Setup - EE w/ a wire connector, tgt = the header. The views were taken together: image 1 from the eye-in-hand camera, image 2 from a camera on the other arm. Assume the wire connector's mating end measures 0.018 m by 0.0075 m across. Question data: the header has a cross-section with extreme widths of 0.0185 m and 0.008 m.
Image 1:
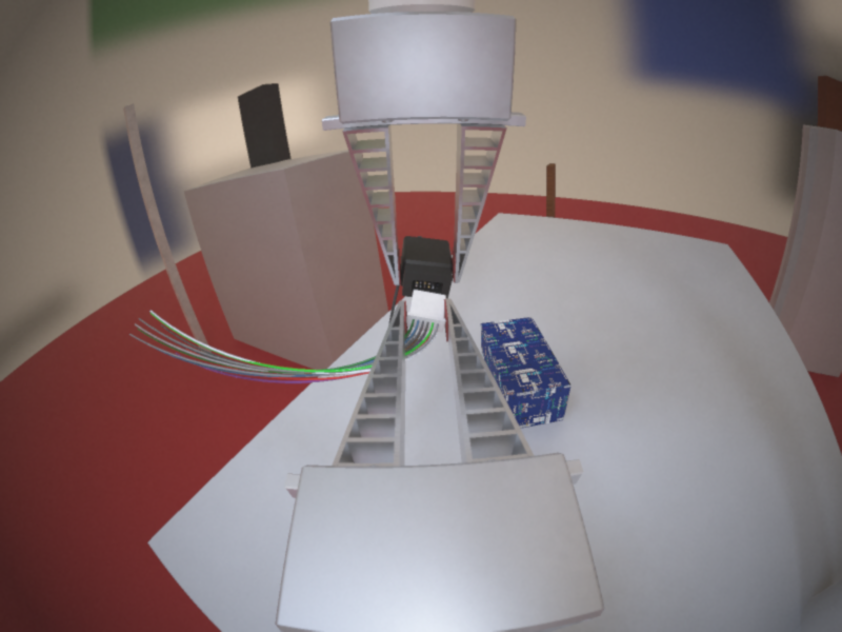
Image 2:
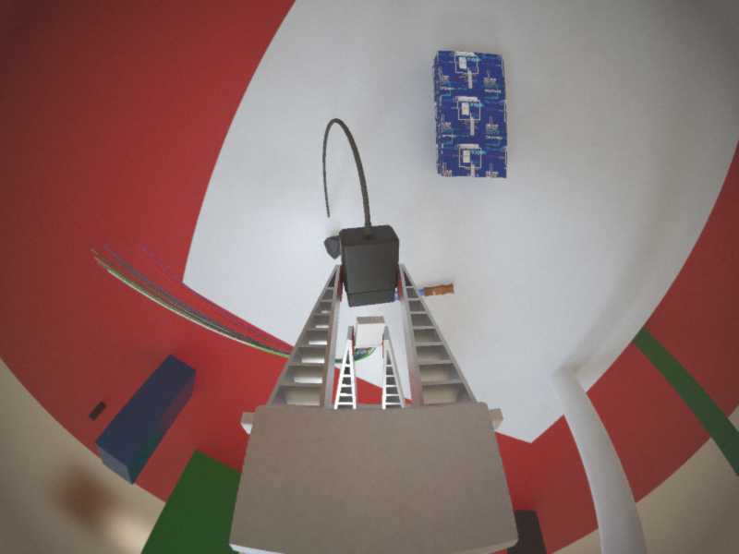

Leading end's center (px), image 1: (428, 297)
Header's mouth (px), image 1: (427, 286)
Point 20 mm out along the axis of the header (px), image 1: (428, 308)
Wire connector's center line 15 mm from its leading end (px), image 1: (426, 315)
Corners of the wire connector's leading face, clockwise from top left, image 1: (413, 289), (446, 295), (443, 305), (412, 299)
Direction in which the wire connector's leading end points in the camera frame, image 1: [0.10, -0.66, 0.75]
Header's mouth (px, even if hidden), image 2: (369, 295)
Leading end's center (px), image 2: (371, 319)
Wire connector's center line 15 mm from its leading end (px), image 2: (368, 336)
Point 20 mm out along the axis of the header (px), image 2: (370, 319)
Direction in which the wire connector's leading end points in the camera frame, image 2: [0.11, -0.83, -0.55]
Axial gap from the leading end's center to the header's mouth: 16.0 mm
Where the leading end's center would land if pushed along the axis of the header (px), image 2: (370, 300)
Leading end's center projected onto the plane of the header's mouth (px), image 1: (427, 280)
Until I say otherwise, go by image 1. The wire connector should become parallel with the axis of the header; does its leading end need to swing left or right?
Left
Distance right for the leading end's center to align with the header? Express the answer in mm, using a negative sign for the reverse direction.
-0.6
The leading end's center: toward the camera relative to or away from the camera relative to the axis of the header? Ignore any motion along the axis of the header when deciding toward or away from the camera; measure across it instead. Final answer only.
Toward
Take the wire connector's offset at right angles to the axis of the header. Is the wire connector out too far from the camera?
No
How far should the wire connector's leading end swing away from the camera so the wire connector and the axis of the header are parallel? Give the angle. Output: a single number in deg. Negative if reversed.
-1
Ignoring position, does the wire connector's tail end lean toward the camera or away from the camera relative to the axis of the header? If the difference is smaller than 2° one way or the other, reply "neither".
neither
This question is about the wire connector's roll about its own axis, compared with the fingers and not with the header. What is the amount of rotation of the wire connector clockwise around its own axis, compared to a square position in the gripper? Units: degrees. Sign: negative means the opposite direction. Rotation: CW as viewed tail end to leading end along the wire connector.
+11
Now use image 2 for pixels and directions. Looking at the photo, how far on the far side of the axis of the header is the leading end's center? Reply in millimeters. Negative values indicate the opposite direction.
-4.5
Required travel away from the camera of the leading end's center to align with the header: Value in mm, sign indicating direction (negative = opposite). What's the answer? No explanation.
+4.5
